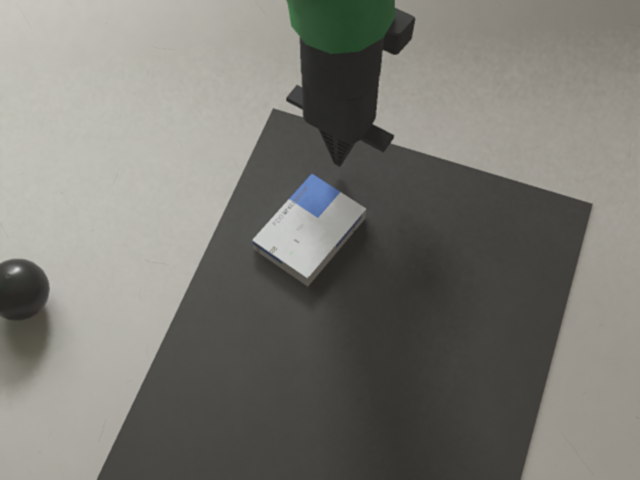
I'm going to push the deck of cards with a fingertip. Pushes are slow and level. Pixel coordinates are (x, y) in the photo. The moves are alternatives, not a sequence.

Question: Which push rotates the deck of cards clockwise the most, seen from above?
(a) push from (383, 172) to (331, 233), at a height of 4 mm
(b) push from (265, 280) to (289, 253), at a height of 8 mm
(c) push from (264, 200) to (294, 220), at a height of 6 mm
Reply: (a)

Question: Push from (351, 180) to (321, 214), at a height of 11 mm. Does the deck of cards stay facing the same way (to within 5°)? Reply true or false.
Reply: true

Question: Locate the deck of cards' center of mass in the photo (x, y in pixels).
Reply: (309, 228)
